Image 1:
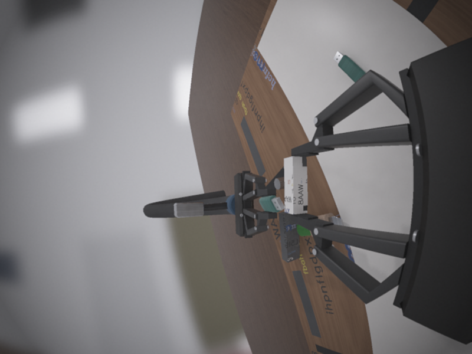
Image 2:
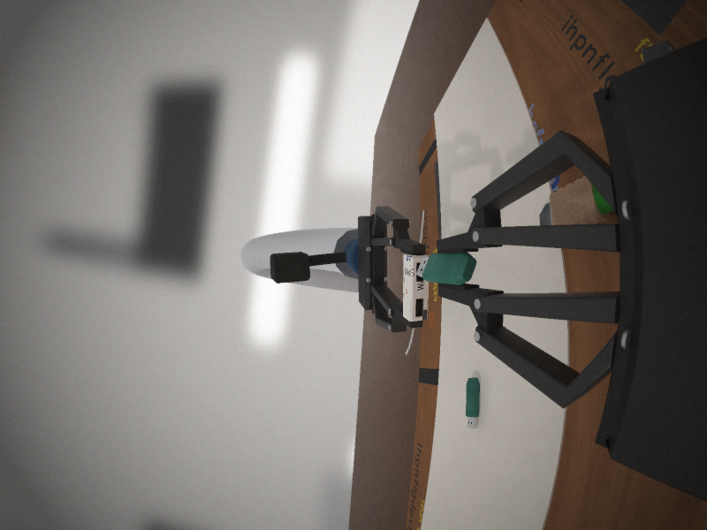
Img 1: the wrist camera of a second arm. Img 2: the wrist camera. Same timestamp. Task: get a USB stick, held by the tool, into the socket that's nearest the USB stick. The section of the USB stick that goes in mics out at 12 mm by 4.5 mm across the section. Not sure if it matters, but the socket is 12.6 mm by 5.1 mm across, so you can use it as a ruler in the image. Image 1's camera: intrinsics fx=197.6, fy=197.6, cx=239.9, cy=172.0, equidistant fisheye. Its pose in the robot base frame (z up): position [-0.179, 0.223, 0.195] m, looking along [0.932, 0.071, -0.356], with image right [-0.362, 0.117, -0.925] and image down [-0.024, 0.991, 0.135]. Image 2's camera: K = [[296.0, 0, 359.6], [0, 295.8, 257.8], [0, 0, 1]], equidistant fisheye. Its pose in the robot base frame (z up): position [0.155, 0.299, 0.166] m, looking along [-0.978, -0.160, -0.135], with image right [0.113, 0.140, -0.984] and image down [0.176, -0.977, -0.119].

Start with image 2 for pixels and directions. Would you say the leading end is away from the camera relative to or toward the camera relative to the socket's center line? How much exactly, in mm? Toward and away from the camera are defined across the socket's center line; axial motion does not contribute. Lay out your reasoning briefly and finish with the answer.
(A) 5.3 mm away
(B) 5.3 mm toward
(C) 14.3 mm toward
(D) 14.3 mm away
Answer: Image 2: leading end at [421, 267], socket at [420, 272]
Image 1: leading end at [280, 203], socket at [290, 199]
Let g be the gap along the axis, d the offset away from image 2's camera, and s the offset downward in image 2
s ≈ -3.4 mm
In image 2 it looks 0.1 mm out along the axis: 0.42 g + 0.91 d + 0.02 s = 0.1
In image 1 it looks 8.7 mm out along the axis: 0.51 g - 0.76 d + 0.4 s = 8.7
Solving: g = 11.9 mm, d = -5.3 mm
So: B
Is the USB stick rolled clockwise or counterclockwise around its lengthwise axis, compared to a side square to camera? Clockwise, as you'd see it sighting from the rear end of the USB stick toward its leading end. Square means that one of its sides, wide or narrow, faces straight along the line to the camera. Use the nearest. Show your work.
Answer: Across its leading end, its midline runs from [418, 275] to [425, 258]
Square to the camera, that would run from [421, 276] to [422, 258]
So it's rolled about 23° clockwise
So: Clockwise
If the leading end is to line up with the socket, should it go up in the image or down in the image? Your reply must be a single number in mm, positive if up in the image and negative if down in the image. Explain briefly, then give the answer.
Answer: Leading end at [421, 267], socket at [420, 272]
Gap along the axis ≈ 11.9 mm
Pushed straight in, it lands at [414, 265]
Its miss has a component of 5.0 px up in the image
Scale that way ≈ 1.45 px/mm
Offset = 5.0 / 1.45 = 3.4 mm
So: -3.4
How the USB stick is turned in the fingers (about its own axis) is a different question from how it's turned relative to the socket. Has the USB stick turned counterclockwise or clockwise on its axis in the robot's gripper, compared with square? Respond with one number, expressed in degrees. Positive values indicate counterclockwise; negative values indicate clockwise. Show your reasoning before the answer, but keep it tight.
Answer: Across its leading end, its midline runs from [418, 275] to [425, 258]
Square in the fingers, that would run from [422, 276] to [421, 258]
So it's rolled about 27° clockwise
So: -27
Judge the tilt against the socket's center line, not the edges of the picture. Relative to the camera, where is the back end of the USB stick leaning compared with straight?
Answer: Away from the camera
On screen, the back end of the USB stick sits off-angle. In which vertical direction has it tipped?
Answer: Up
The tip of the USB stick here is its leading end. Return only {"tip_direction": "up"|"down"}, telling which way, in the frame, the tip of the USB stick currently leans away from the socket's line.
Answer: {"tip_direction": "down"}
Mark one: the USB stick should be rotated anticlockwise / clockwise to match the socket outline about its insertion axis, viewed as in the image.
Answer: anticlockwise
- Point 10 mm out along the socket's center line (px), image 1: [285, 198]
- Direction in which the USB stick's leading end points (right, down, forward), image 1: [0.21, -0.16, -0.97]
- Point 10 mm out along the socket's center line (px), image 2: [426, 274]
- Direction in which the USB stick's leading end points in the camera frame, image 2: [-0.27, 0.01, 0.96]
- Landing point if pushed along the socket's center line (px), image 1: [286, 204]
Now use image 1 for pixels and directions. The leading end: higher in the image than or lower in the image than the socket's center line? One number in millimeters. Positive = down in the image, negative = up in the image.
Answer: 5.6
